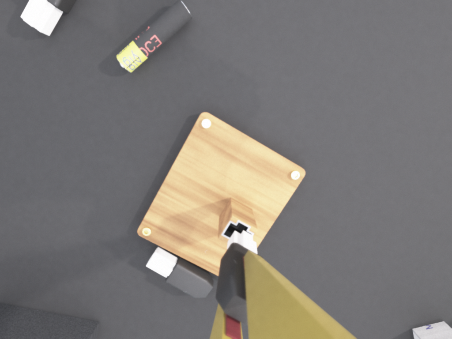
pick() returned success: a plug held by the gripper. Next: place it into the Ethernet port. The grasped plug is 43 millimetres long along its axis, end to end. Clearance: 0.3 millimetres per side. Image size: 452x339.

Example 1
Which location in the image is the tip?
[241, 241]
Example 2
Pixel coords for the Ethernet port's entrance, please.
[237, 234]
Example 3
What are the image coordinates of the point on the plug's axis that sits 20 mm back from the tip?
[241, 266]
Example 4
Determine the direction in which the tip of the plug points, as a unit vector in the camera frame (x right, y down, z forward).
[0.06, -0.23, 0.97]
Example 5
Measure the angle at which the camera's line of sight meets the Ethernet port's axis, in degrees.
27
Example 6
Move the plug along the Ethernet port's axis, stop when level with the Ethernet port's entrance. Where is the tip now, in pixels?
[241, 235]
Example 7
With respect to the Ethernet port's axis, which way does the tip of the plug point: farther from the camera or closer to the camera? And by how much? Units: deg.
0°
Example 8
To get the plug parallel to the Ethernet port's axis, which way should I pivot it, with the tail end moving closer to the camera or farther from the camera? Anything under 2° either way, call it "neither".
neither
